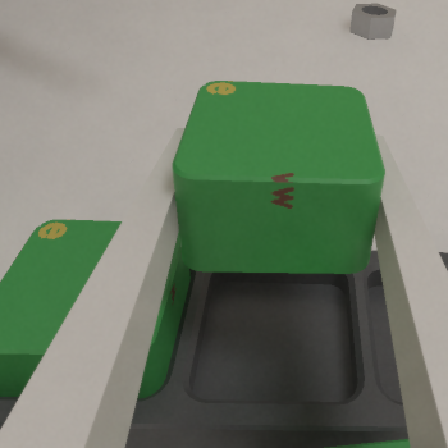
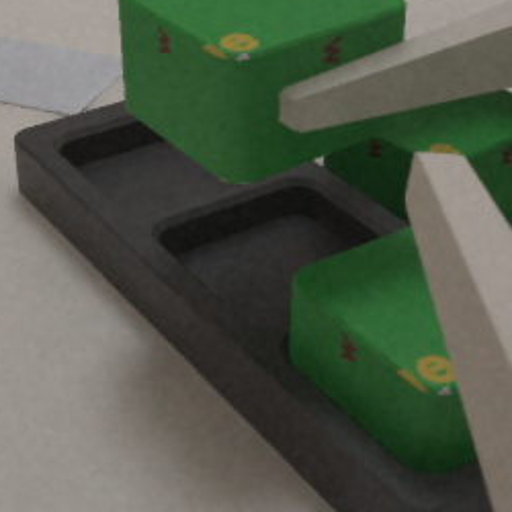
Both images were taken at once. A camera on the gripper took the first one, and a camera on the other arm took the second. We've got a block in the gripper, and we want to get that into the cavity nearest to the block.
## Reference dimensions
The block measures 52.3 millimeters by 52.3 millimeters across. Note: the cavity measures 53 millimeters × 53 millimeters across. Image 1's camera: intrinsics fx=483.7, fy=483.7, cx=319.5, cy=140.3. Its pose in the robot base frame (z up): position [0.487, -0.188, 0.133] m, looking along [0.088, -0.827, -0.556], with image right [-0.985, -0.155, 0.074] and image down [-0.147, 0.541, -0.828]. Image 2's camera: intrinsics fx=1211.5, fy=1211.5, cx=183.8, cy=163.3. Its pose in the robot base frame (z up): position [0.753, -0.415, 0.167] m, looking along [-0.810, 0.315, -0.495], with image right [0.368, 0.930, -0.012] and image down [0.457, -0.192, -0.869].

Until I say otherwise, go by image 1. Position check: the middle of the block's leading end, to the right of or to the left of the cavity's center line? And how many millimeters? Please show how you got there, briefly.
Bottom at [278, 211], cavity at [277, 321]
Gap along the axis ≈ 42.4 mm
Pushed straight in, it lands at [275, 298]
Its miss has a component of 2.7 px left
Scale that way ≈ 2.82 px/mm
Offset = 2.7 / 2.82 = 1.0 mm
Answer: 1.0 mm left
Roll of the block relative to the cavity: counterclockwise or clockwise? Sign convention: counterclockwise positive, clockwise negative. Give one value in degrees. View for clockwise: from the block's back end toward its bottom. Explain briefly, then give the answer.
Across its bottom, its midline runs from [197, 209] to [358, 213]
Matched to the cavity, that would run from [197, 207] to [358, 214]
So it's rolled about 1° counterclockwise
Answer: 1
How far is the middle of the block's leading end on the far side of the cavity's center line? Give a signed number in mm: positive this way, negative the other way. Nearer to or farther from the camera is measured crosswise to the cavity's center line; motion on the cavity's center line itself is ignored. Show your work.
Image 1: bottom at [278, 211], cavity at [277, 321]
Image 2: bottom at [259, 115], cavity at [283, 243]
Let g be the gap along the axis, d the offset away from image 1's camera, and s the offset to the right in image 1
s ≈ -1.0 mm
In image 1 it looks 32.5 mm out along the axis: 0.58 g + 0.81 d = 32.5
In image 2 it looks 31.7 mm out along the axis: 0.83 g - 0.34 d + 0.43 s = 31.7
Solving: g = 42.6 mm, d = 9.6 mm
Answer: 9.6
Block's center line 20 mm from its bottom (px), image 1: [280, 158]
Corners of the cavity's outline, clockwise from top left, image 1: [212, 260], [347, 264], [360, 398], [184, 396]
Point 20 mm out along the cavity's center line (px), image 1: [279, 282]
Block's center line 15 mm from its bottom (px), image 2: [259, 60]
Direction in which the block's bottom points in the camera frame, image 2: [0.03, 0.86, 0.51]
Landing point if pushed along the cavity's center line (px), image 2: [256, 256]
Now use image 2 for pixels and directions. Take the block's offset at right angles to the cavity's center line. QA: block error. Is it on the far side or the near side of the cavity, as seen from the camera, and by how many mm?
Near side, 6.6 mm
